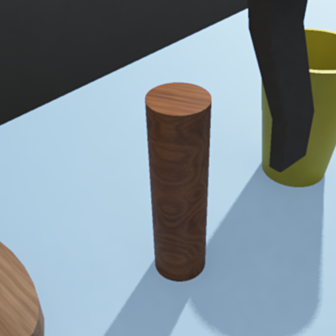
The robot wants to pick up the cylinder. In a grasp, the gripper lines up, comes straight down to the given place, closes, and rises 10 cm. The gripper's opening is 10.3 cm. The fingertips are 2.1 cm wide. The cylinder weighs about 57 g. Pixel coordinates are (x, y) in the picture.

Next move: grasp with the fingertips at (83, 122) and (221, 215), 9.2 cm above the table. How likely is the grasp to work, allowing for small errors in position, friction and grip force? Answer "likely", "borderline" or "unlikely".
unlikely
